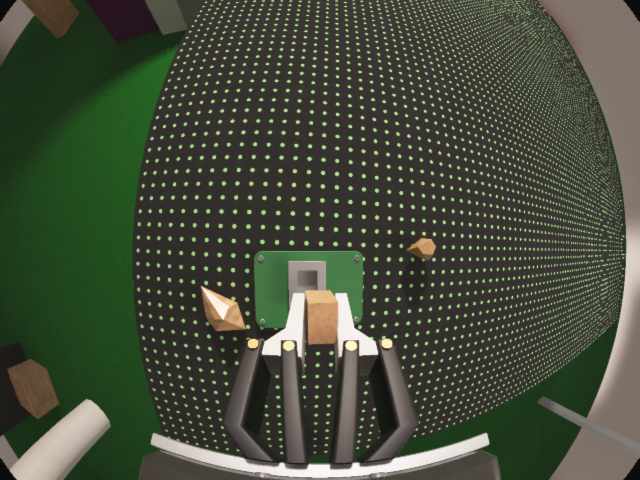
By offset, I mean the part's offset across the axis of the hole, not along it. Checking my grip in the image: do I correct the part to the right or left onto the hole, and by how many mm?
Left, 2.5 mm
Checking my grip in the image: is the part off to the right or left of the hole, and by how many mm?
Right, 2.5 mm
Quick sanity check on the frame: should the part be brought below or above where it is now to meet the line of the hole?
Above
